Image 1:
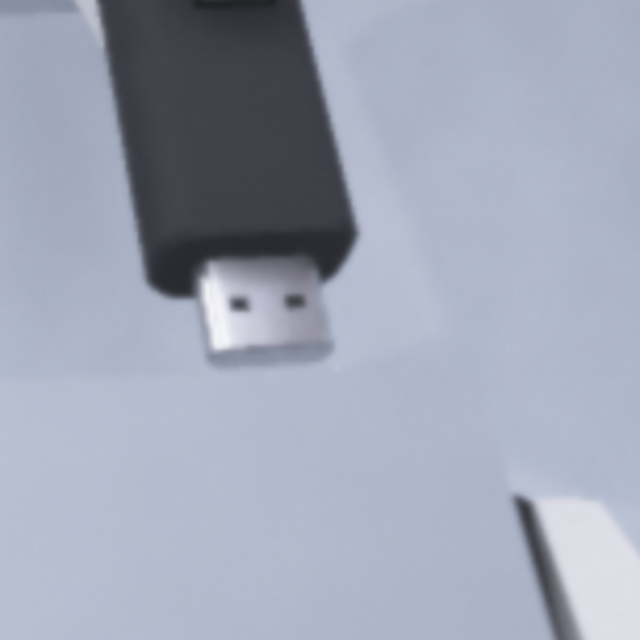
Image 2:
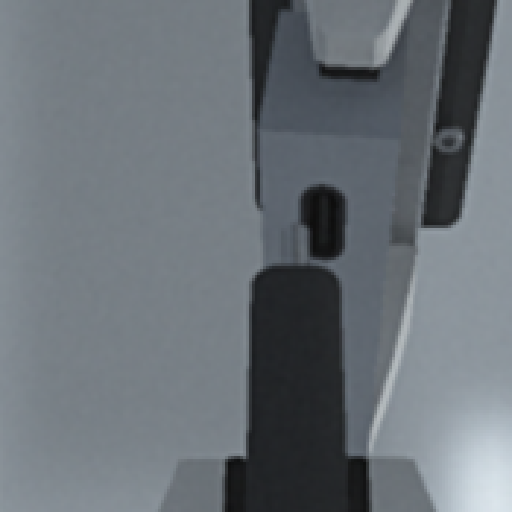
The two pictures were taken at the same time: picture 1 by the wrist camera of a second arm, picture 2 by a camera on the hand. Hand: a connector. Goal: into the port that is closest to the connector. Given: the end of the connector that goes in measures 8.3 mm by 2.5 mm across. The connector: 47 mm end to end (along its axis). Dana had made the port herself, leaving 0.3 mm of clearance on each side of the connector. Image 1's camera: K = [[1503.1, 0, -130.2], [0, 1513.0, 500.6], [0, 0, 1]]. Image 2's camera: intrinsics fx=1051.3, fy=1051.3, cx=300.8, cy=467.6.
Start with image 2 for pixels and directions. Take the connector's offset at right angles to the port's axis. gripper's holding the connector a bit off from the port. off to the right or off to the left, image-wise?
to the left

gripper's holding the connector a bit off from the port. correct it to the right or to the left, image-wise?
to the right

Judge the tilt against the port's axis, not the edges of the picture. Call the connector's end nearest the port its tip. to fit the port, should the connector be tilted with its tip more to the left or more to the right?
right

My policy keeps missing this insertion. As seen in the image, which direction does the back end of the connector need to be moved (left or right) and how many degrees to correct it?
Left, 6 degrees

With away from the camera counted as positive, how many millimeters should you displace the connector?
3.0 mm
